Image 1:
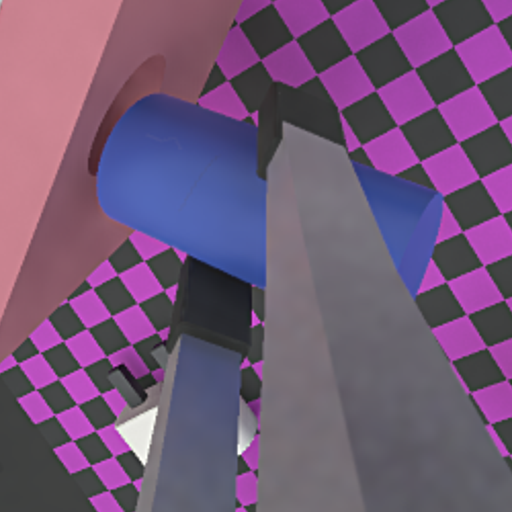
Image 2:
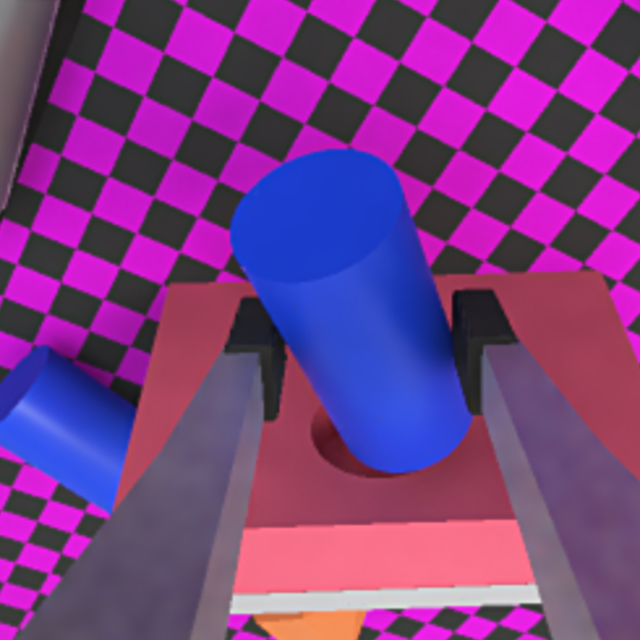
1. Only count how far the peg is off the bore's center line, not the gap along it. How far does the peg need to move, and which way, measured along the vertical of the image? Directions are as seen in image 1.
6.7 mm toward the top
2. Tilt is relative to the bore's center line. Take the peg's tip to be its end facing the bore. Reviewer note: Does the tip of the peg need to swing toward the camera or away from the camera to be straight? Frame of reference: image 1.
The tip needs to swing 20° toward the camera.
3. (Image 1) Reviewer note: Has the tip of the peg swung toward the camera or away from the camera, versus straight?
The tip has swung 20° away from the camera.
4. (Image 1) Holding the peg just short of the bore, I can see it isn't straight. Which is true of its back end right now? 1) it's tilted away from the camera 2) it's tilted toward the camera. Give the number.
2
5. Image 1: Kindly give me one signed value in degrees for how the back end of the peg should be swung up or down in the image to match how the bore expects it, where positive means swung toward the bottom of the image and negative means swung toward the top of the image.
+7°
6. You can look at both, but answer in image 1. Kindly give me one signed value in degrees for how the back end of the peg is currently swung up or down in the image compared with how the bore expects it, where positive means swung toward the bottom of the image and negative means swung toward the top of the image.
-7°
